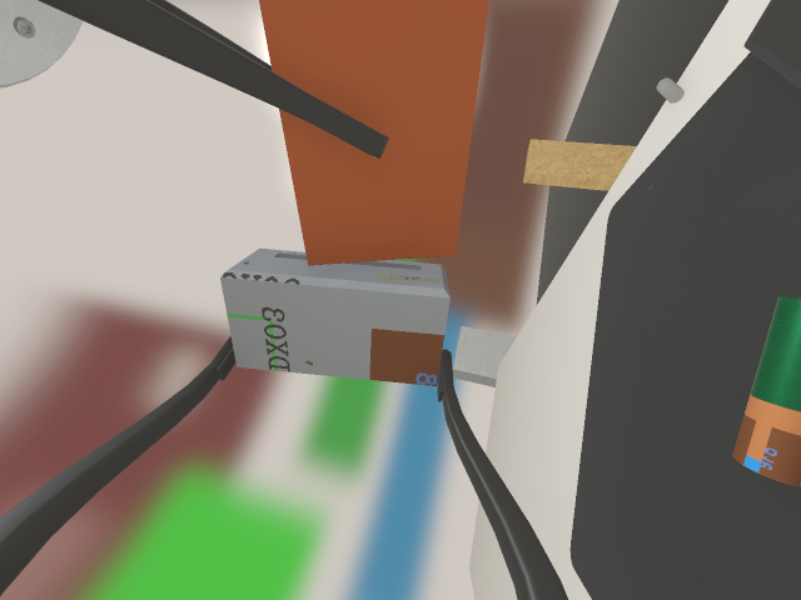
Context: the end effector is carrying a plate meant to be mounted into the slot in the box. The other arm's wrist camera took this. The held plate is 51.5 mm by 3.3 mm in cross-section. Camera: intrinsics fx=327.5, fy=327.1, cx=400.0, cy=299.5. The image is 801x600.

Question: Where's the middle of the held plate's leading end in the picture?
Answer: [383, 258]
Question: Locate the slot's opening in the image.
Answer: [348, 261]
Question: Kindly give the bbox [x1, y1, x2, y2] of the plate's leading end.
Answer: [308, 251, 455, 266]
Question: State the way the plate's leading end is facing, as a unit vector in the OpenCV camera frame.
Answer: [-0.01, 0.79, 0.61]
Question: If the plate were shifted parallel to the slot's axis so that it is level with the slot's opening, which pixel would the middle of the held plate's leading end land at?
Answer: [383, 266]
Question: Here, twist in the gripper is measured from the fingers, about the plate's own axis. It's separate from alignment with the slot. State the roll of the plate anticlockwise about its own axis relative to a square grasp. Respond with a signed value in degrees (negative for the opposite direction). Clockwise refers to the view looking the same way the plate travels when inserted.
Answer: 13
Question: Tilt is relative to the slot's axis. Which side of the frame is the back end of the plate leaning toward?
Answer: Left
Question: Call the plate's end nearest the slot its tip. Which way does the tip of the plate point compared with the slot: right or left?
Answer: Right
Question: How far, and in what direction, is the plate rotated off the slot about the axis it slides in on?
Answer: 13 degrees counterclockwise
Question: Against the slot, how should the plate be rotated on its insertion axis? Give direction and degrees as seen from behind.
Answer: Clockwise 13°
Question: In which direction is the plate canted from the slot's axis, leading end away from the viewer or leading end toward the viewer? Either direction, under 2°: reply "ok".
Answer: Away
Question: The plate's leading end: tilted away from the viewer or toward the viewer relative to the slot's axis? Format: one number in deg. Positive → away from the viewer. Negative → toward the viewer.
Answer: 11
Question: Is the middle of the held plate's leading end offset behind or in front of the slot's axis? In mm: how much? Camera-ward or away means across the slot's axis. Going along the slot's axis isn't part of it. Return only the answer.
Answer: 3.8 mm in front
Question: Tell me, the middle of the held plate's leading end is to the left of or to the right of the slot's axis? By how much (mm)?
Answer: 12.4 mm right
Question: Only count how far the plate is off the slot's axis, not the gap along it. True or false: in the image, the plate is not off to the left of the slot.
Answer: True
